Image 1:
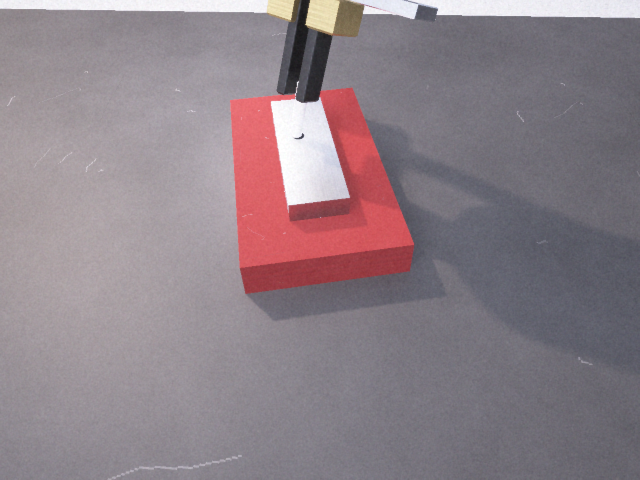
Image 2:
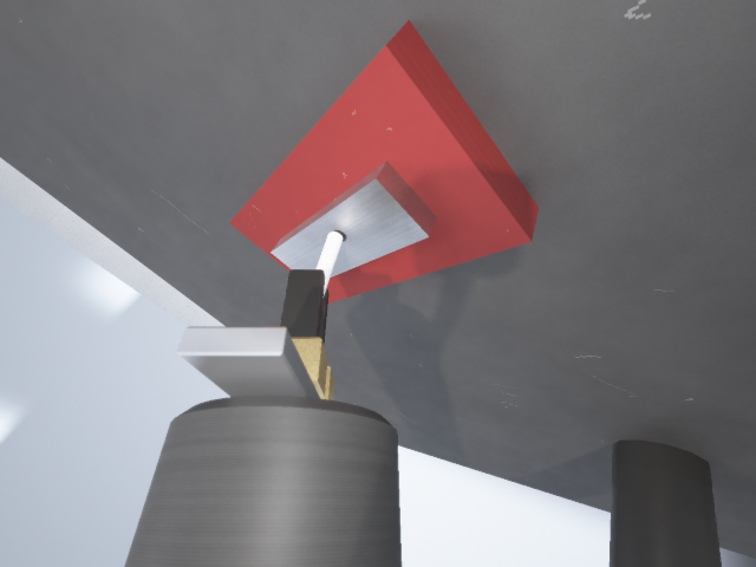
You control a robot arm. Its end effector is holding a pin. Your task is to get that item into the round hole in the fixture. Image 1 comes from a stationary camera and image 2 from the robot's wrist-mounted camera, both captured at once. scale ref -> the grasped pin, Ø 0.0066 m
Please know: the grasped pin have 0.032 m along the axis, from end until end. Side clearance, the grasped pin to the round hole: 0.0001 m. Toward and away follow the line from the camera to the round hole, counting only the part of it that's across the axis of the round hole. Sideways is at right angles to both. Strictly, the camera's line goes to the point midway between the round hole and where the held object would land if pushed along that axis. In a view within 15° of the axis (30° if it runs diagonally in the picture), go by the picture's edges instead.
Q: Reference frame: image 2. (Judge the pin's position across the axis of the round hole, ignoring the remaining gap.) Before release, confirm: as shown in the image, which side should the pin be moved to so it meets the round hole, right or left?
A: Right
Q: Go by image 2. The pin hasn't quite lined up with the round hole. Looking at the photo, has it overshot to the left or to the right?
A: It has overshot to the left.
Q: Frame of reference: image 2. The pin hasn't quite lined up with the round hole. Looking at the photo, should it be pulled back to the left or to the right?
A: It should be pulled back to the right.
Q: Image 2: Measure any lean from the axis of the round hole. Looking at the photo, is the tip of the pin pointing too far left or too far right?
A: It's pointing too far left.
